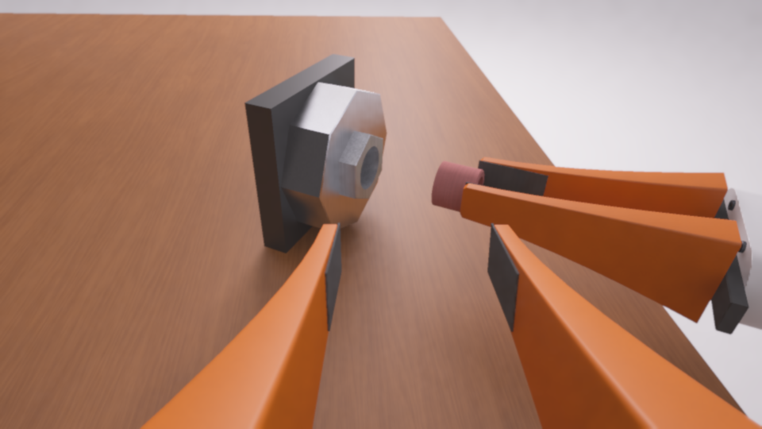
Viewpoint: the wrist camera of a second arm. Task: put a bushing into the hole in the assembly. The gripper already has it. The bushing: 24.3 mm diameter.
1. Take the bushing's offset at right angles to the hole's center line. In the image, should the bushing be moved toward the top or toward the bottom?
Bottom
